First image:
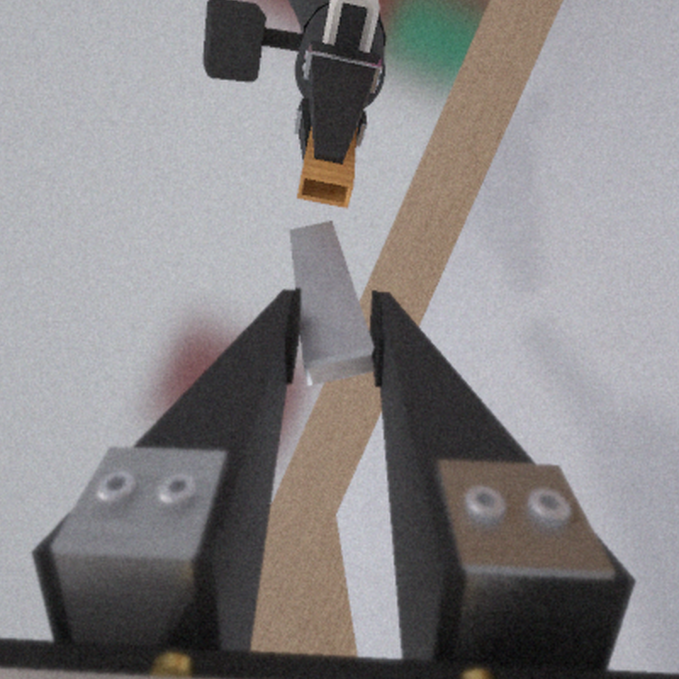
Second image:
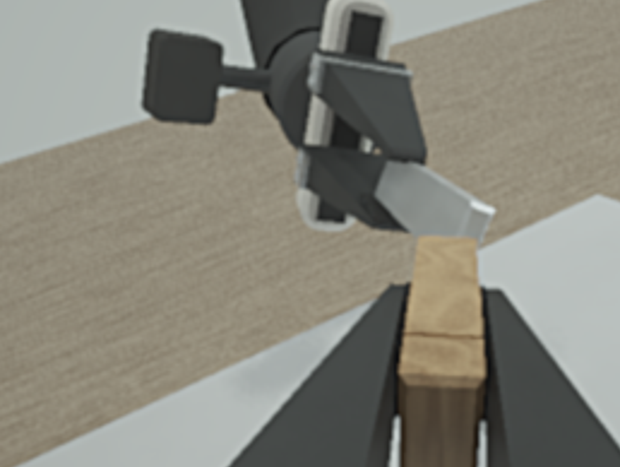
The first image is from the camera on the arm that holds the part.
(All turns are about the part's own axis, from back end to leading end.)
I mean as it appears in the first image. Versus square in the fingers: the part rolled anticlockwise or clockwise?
Anticlockwise
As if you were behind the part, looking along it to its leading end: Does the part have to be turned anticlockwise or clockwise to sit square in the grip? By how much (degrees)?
12° clockwise
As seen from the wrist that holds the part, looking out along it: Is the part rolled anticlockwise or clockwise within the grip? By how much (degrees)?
12° anticlockwise
